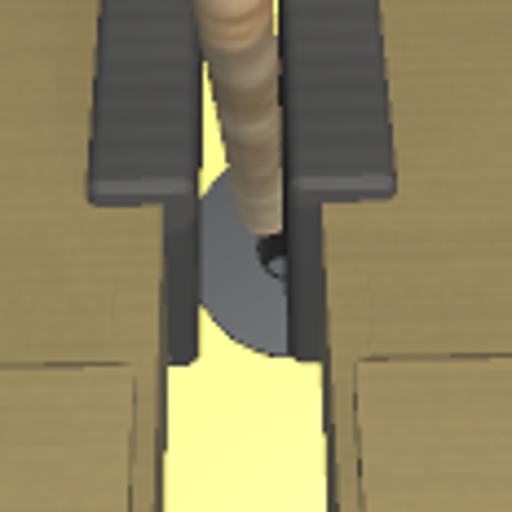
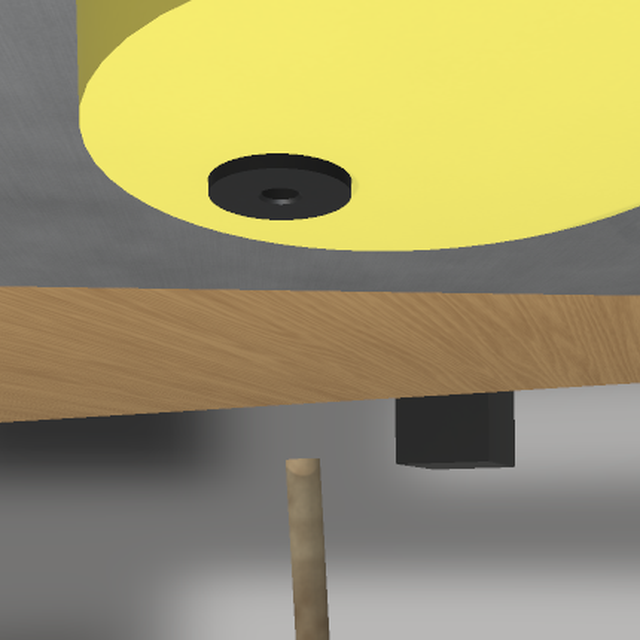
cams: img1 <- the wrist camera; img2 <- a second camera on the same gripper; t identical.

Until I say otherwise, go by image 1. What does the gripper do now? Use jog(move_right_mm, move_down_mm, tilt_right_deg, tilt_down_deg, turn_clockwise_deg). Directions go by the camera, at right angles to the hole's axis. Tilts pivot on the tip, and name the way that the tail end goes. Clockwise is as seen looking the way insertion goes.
jog(2.6, -2.9, 2, 1, 0)
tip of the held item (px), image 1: [264, 205]
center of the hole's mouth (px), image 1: [288, 247]
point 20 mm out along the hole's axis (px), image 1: [292, 208]
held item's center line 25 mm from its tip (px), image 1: [253, 129]
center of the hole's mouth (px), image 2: [280, 196]
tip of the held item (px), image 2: [302, 459]
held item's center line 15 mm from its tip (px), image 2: [308, 566]
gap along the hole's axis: 37 mm
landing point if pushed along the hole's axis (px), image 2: [298, 188]
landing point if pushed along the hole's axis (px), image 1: [262, 278]
